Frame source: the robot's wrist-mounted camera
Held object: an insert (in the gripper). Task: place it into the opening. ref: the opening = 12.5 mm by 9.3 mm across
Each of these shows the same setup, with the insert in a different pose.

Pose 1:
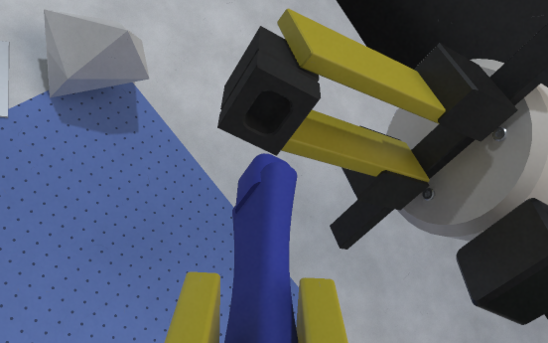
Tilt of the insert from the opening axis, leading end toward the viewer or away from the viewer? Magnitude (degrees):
0°
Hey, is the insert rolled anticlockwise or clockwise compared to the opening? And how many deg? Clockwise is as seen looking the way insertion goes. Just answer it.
0°

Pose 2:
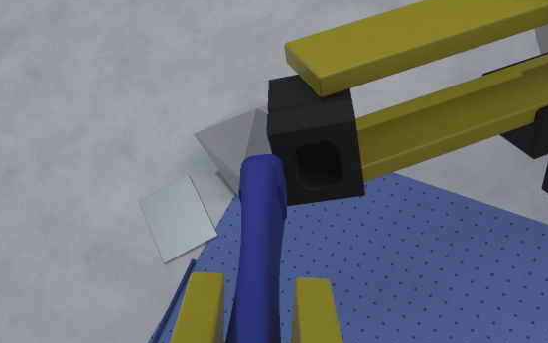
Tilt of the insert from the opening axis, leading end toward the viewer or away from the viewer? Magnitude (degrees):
0°
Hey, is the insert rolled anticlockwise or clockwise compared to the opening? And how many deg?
clockwise, 3°

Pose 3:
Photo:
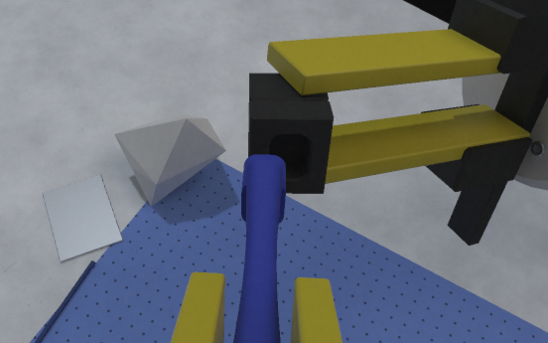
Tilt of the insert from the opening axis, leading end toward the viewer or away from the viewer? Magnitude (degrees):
toward, 3°
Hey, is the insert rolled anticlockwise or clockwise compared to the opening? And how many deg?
0°

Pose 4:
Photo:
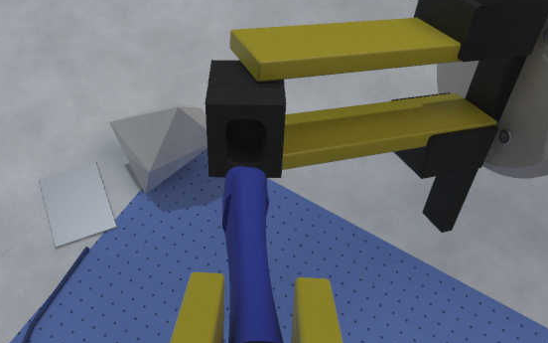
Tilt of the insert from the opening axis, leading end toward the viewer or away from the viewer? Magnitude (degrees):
away, 3°
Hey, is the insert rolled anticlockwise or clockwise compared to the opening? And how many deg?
clockwise, 8°

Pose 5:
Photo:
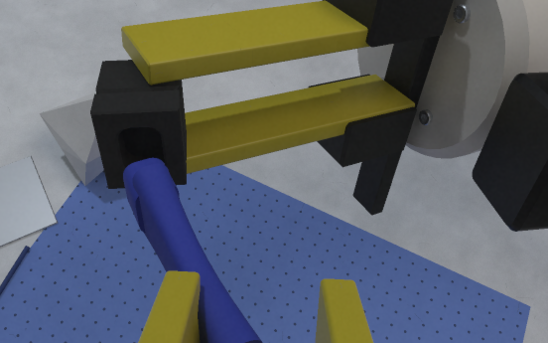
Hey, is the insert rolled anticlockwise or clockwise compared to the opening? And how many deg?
0°

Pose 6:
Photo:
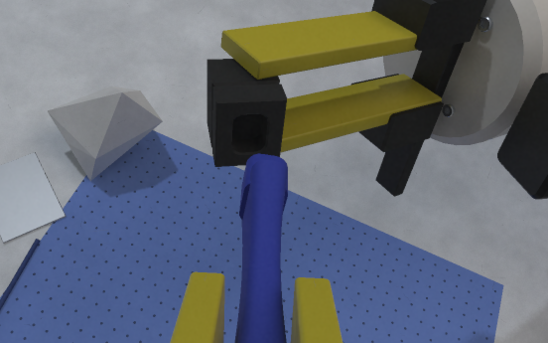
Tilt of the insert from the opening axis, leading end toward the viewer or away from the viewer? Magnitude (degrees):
away, 4°
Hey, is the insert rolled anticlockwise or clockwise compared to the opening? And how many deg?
clockwise, 6°

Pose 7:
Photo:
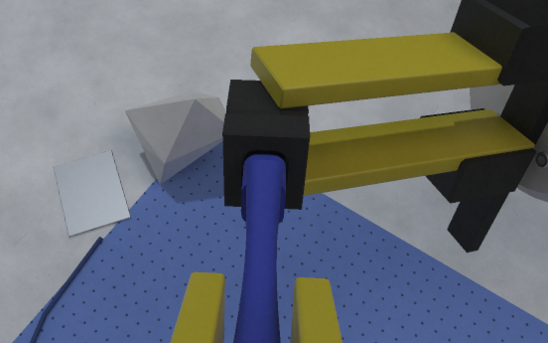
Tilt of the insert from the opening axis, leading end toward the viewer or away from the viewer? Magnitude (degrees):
0°
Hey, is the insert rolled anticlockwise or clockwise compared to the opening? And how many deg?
0°

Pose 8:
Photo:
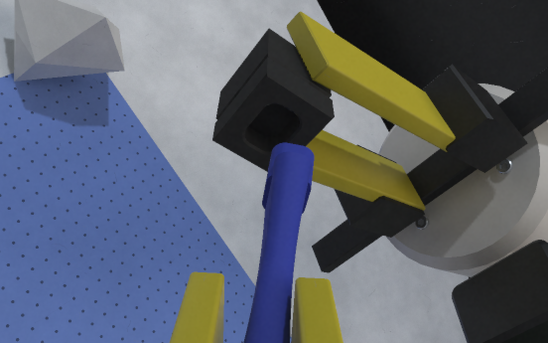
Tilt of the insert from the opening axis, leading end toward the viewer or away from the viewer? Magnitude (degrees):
toward, 5°
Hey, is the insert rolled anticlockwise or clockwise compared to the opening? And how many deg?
anticlockwise, 28°
